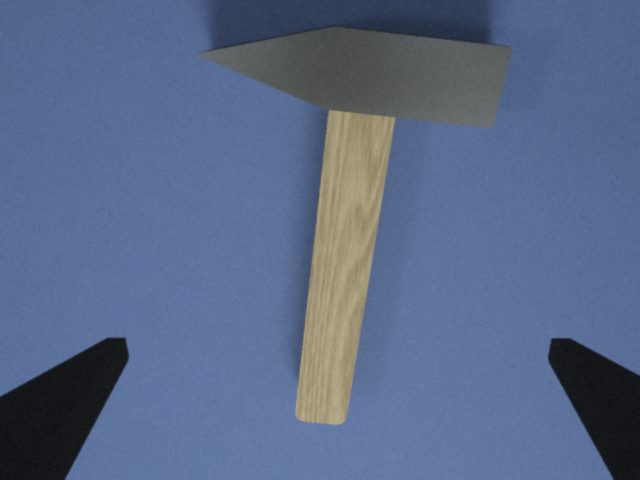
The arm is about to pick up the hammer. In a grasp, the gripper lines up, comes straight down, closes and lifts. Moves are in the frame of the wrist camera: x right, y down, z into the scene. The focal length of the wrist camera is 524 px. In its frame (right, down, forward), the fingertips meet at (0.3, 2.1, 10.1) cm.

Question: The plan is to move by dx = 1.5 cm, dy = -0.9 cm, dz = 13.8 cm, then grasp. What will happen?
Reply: It swings in the fingers, since they grip too far from its center of mass.

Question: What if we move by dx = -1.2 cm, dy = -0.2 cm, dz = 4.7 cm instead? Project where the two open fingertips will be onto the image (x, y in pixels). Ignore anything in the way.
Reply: (145, 305) and (432, 305)

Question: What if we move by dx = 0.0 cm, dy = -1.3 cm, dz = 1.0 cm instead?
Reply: (145, 275) and (528, 274)

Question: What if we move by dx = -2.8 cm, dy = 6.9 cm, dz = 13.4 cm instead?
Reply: (174, 440) and (354, 441)
